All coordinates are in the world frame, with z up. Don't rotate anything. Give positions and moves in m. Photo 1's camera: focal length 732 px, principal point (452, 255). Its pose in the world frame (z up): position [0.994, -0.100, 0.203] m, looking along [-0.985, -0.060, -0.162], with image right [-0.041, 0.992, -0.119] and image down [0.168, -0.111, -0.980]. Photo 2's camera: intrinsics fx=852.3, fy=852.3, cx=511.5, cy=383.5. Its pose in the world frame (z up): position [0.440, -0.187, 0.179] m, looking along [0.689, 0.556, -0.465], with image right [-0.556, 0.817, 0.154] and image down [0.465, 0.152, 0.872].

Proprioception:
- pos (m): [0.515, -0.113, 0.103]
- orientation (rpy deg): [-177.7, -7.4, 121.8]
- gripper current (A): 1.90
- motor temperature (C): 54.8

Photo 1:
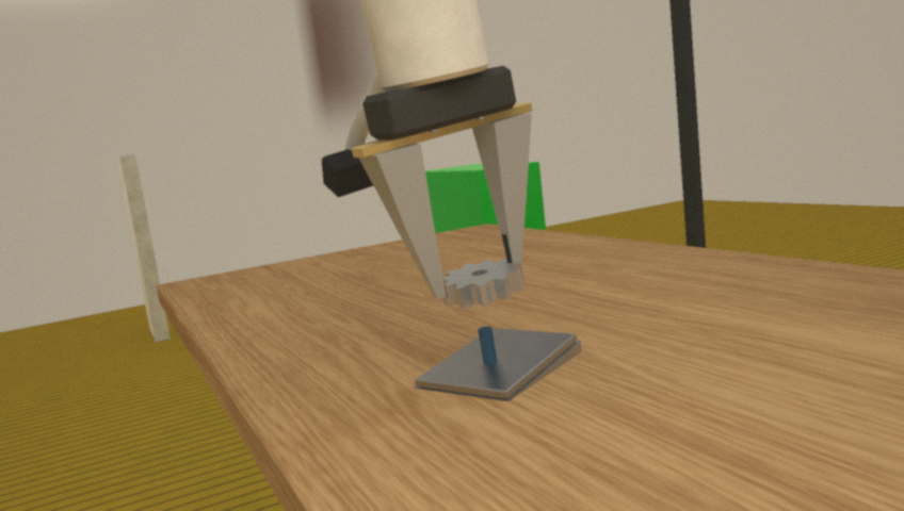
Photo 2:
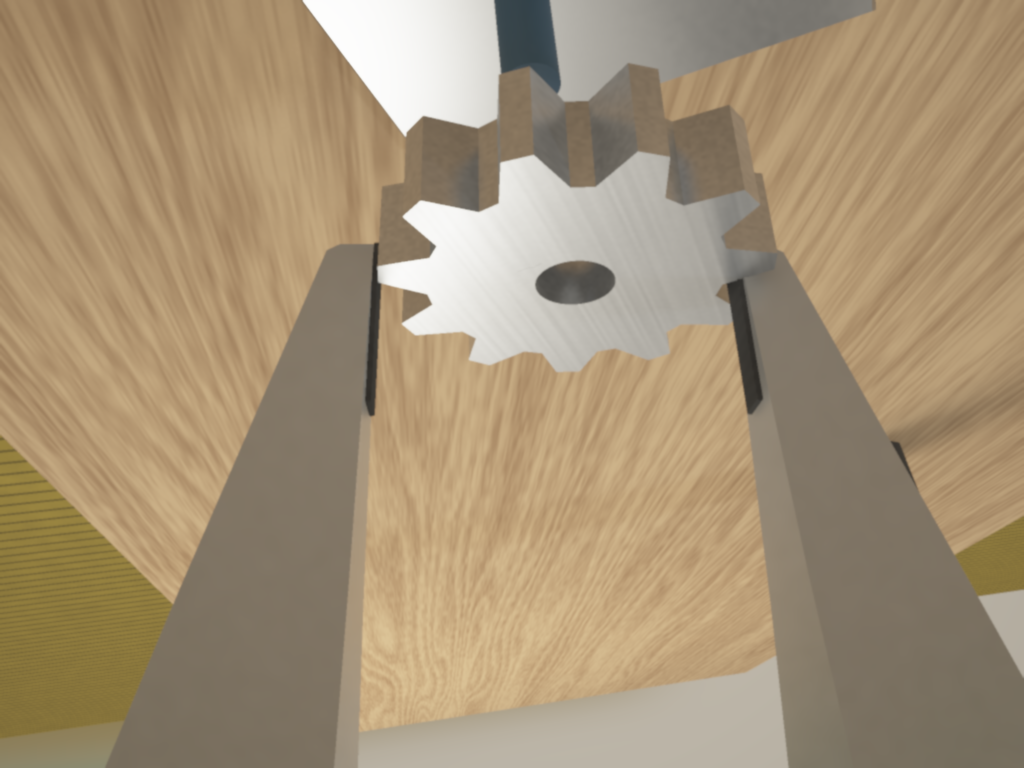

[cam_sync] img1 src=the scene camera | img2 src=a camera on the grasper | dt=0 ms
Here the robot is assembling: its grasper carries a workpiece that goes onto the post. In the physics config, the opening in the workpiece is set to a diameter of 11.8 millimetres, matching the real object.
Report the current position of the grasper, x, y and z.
[0.515, -0.113, 0.103]
